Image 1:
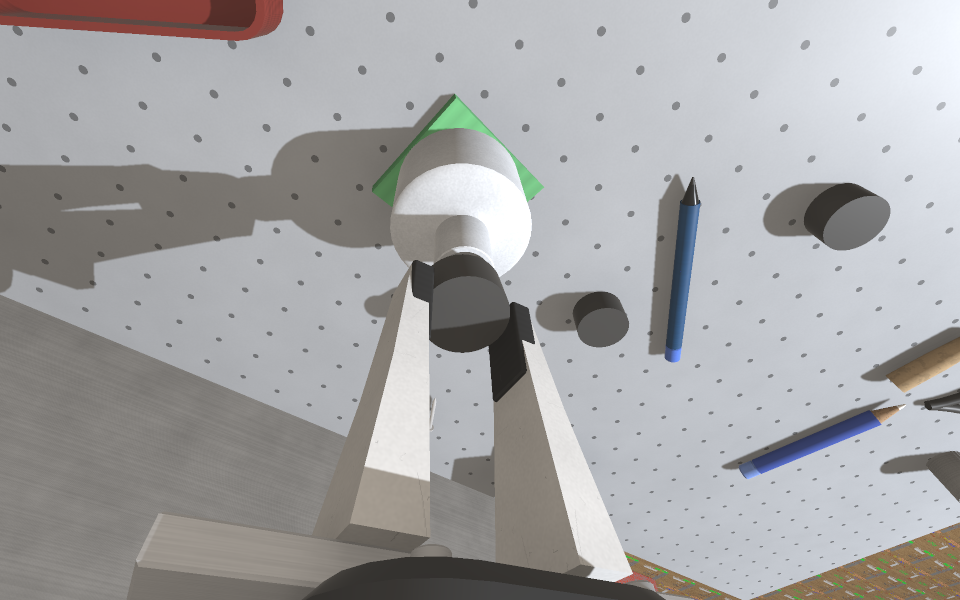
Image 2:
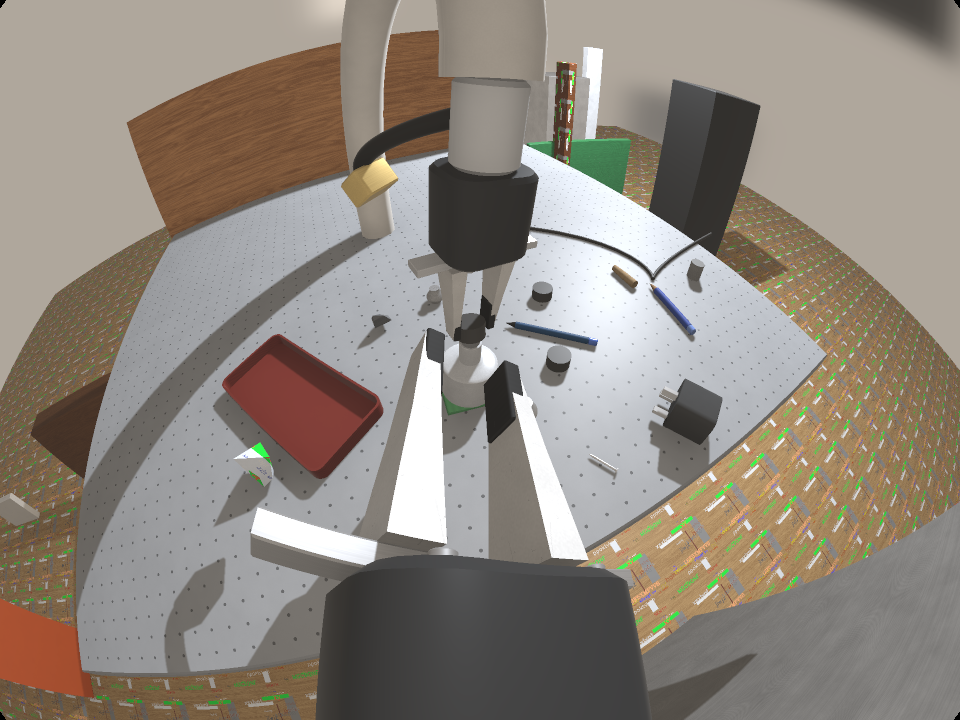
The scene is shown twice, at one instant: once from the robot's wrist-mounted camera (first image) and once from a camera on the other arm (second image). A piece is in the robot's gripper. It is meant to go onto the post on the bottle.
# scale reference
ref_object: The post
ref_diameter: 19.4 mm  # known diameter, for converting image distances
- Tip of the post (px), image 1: (464, 272)
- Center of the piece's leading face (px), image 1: (460, 291)
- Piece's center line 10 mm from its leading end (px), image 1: (464, 309)
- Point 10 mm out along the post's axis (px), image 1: (465, 292)
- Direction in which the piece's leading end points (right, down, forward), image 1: [-0.14, -0.51, 0.85]
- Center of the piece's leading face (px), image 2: (470, 335)
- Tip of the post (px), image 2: (470, 341)
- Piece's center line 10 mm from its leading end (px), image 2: (470, 325)
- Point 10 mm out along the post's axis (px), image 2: (471, 332)
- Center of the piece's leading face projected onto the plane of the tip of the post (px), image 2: (470, 342)
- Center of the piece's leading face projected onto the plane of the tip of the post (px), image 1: (459, 274)
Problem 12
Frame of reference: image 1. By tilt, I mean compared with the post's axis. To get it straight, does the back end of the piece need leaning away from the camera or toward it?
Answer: Away from the camera
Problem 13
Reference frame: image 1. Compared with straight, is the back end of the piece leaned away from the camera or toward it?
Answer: Toward the camera
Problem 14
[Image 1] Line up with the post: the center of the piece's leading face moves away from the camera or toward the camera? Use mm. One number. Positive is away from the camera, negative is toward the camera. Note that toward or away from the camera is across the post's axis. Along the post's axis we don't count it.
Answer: -0.6
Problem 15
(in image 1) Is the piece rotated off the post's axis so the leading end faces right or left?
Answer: Left
